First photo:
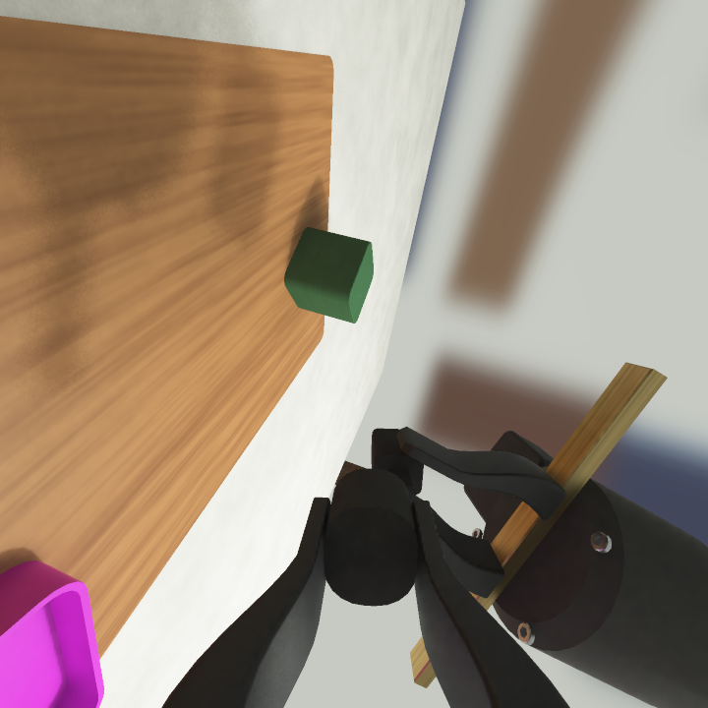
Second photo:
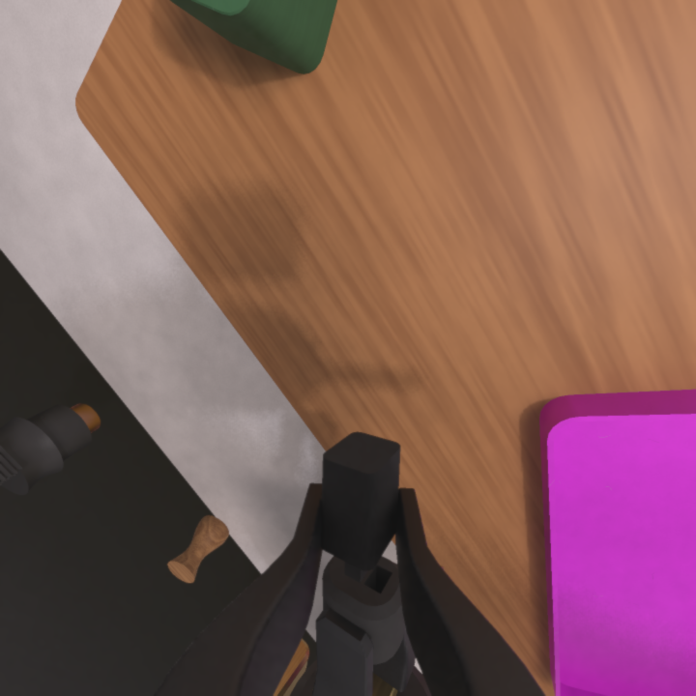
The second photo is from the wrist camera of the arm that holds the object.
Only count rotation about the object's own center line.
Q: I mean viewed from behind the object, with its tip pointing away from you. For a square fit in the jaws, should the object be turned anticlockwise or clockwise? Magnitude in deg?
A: 28 degrees anticlockwise

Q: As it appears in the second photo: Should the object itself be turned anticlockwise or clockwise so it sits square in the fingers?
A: Anticlockwise

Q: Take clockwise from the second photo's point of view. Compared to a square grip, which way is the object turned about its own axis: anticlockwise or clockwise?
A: Clockwise

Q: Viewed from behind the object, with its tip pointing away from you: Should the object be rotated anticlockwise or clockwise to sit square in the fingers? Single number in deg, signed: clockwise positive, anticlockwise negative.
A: -28

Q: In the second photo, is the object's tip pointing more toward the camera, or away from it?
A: Away
